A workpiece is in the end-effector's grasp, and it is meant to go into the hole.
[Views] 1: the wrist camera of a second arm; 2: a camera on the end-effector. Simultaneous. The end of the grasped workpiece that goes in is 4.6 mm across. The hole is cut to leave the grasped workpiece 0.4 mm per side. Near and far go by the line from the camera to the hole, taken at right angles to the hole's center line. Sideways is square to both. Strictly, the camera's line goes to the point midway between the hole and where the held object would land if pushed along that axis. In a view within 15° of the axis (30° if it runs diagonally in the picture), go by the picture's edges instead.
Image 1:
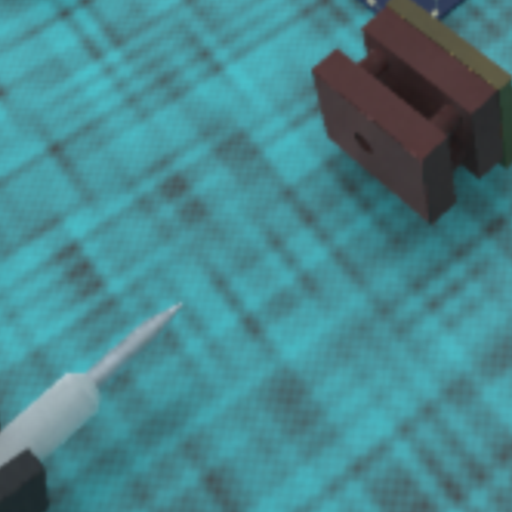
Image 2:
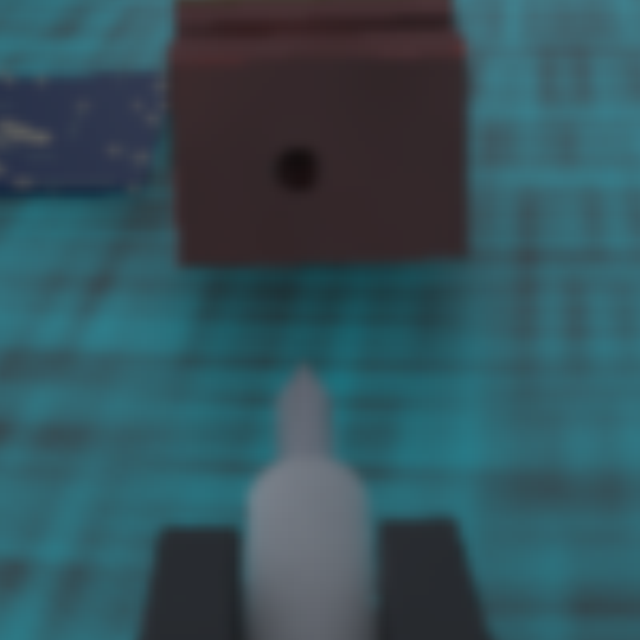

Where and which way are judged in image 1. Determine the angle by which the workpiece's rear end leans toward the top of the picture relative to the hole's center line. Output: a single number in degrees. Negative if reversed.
0
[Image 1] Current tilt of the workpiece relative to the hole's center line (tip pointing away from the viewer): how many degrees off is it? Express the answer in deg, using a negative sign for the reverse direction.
0
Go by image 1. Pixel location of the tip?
(181, 304)
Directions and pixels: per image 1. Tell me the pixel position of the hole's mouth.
(363, 143)
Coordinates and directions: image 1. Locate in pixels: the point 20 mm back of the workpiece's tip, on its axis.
(91, 383)
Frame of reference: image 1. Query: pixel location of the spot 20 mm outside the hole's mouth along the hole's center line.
(287, 210)
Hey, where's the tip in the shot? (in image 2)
(303, 369)
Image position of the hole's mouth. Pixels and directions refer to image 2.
(298, 169)
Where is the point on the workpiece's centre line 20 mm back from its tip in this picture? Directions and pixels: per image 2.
(307, 493)
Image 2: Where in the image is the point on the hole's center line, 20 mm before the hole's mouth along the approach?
(300, 245)
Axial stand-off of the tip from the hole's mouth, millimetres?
45.8 mm
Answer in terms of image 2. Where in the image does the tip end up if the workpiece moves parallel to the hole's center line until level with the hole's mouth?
(297, 169)
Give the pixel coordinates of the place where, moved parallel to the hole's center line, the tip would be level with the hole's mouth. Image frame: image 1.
(362, 142)
